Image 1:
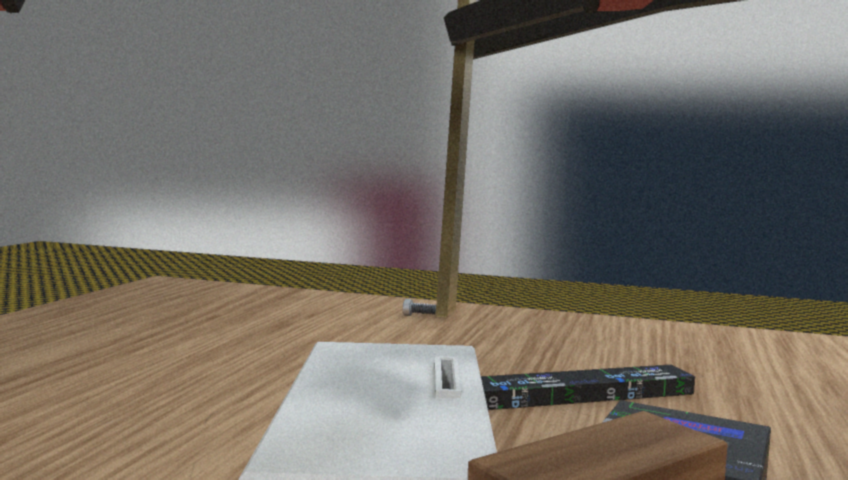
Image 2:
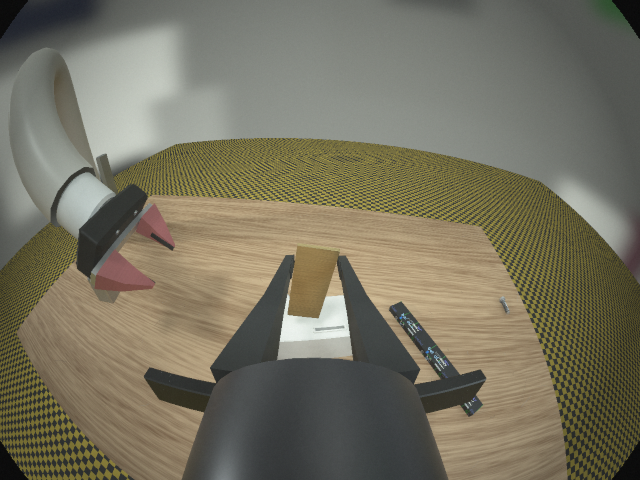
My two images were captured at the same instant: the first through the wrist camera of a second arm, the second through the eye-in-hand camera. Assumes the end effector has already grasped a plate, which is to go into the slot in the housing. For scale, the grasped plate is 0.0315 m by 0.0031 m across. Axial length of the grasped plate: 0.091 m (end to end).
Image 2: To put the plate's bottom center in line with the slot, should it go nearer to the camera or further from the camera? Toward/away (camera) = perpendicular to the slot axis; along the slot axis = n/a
further
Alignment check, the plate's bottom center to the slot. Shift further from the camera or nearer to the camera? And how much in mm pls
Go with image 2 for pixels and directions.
1.8 mm further
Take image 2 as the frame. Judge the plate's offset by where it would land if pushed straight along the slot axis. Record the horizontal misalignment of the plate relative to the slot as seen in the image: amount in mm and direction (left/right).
28.2 mm left
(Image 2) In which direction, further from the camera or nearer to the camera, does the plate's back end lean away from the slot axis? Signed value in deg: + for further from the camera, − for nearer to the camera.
-1
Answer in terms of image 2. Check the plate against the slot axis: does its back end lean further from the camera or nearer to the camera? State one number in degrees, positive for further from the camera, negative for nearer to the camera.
-1
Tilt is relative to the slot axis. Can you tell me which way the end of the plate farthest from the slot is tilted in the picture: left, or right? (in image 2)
Right
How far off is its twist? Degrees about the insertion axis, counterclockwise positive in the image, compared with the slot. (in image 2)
-6
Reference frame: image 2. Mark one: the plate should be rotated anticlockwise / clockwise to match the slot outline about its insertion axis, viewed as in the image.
anticlockwise
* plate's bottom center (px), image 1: [446, 313]
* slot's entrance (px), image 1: [447, 372]
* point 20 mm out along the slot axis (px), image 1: [449, 310]
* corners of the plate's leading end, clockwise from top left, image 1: [435, 316], [445, 309], [455, 310], [447, 317]
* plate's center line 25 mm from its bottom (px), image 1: [452, 223]
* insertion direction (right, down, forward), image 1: [-0.02, 0.99, 0.13]
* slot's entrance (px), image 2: [329, 328]
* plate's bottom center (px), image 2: [303, 315]
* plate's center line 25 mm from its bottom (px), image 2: [306, 301]
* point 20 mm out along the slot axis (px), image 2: [330, 317]
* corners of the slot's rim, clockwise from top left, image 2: [315, 327], [344, 325], [344, 327], [315, 330]
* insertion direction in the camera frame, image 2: [-0.02, 0.80, 0.59]
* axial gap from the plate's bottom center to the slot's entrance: 25.5 mm
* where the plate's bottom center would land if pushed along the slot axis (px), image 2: [303, 328]
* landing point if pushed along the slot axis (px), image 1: [443, 402]
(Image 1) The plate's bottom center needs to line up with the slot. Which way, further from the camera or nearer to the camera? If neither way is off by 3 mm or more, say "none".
further
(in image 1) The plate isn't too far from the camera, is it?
No, it isn't.
